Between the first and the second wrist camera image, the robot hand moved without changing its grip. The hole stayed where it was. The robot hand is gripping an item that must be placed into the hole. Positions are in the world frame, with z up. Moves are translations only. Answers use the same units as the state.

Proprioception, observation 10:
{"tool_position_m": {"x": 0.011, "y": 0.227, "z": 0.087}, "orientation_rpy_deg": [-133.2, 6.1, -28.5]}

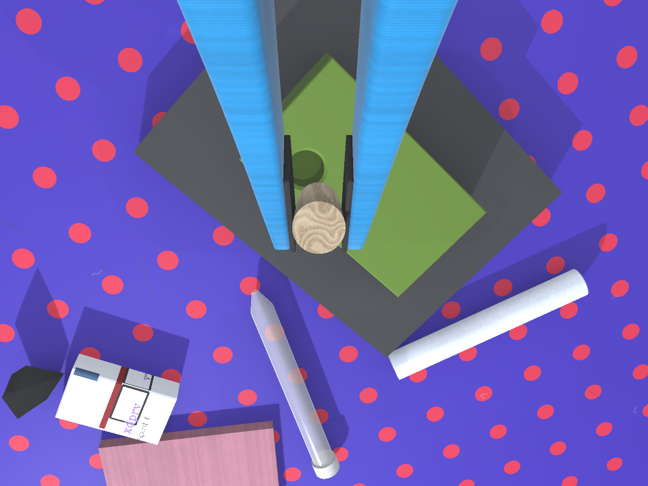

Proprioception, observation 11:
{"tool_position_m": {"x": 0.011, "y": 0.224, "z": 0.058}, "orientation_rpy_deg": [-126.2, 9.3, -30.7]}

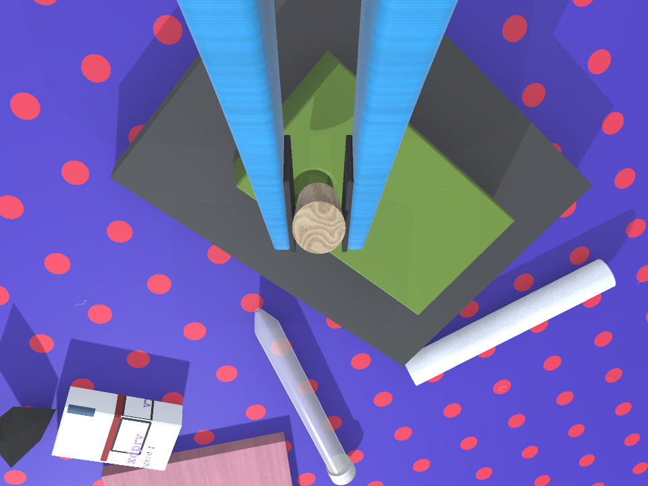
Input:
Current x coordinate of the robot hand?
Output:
0.011

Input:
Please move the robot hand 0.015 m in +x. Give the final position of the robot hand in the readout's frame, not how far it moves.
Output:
{"x": 0.026, "y": 0.224, "z": 0.058}
